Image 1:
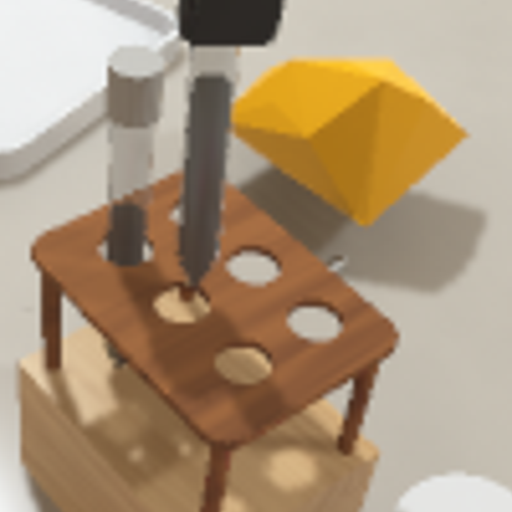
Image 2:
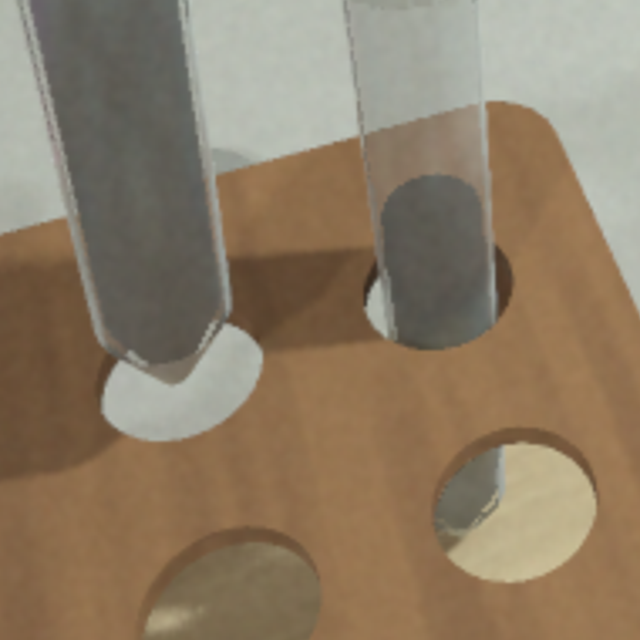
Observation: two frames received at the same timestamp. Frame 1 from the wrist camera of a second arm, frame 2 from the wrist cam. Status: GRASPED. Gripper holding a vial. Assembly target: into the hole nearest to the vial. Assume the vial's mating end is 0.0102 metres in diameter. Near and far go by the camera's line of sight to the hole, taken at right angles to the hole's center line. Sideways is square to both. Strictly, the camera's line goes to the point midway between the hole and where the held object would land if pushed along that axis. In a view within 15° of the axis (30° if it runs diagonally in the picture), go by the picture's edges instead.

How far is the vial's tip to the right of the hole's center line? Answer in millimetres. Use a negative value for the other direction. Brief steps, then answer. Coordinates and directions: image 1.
Leading end at (194, 284), hole at (182, 302)
Gap along the axis ≈ 4.3 mm
Pushed straight in, it lands at (192, 297)
Its miss has a component of 10.0 px right
Scale that way ≈ 4.21 px/mm
Offset = 10.0 / 4.21 = 2.4 mm
Answer: 2.4
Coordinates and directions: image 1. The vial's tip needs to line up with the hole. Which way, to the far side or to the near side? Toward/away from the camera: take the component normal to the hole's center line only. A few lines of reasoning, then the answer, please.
Image 1: leading end at (194, 284), hole at (182, 302)
Image 2: leading end at (175, 371), hole at (180, 369)
Let g be the gap along the axis, d the offset away from image 1's camera, and s the offset to the right in image 1
s ≈ 2.4 mm
In image 1 it looks 4.3 mm out along the axis: 0.69 g + 0.72 d = 4.3
In image 2 it looks 0.0 mm out along the axis: 0.57 g - 0.6 d - 0.56 s = 0.0
Solving: g = 4.3 mm, d = 1.8 mm
Answer: near side
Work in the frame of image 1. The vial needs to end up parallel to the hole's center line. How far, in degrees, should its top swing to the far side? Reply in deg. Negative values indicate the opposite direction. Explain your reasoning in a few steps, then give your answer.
If it were straight, the vial would be seen about 45° from end-on
It's seen about 48° from end-on
Its top leans 48 - 45 = 3° to the far side, so its leading end points to the near side
Answer: -3
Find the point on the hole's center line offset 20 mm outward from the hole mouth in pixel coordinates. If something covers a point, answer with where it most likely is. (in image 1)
(188, 240)
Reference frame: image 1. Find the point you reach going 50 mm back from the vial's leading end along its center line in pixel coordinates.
(210, 107)
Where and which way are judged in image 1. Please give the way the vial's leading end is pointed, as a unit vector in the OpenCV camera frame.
[-0.02, 0.79, 0.62]
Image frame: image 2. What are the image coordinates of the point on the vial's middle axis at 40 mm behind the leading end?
(112, 40)
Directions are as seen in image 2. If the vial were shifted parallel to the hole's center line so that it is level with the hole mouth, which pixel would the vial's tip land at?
(183, 399)
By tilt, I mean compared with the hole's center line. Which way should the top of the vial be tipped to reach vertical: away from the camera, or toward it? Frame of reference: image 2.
away
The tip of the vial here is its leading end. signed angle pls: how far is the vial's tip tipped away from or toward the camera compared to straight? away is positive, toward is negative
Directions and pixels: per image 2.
+2°
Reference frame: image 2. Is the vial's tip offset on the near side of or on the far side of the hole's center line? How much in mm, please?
near side, 3.0 mm
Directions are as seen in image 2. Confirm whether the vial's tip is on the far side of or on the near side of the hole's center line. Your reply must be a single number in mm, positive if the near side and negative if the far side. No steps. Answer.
3.0
